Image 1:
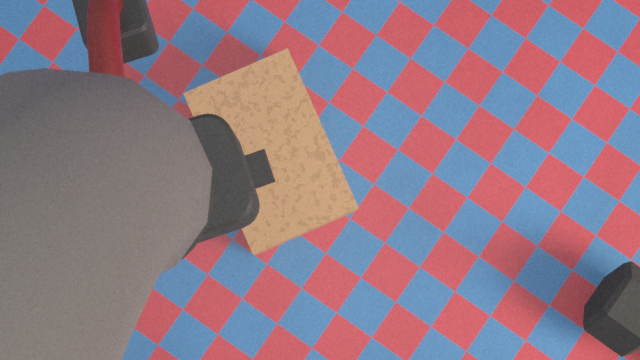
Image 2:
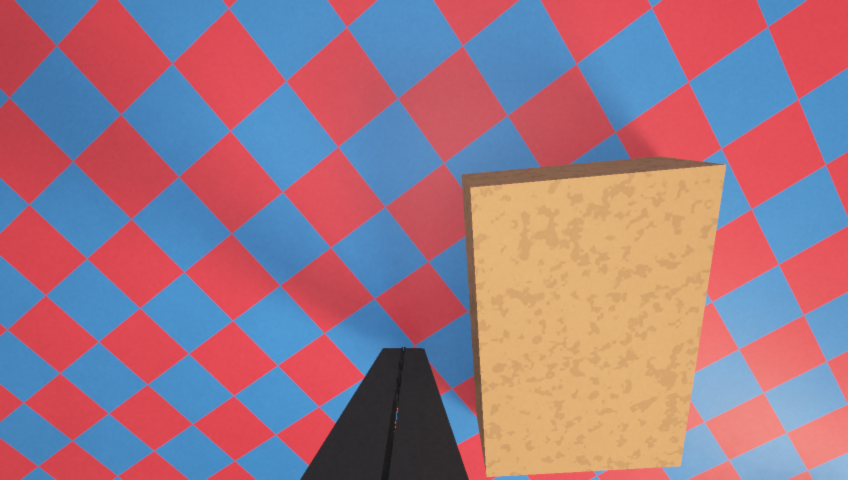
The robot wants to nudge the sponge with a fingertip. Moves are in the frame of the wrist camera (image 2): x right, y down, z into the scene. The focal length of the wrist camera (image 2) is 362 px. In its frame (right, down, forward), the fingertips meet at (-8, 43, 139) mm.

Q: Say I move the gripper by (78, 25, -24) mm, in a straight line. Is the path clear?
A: No.

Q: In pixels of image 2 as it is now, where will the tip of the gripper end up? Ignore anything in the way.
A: (644, 454)
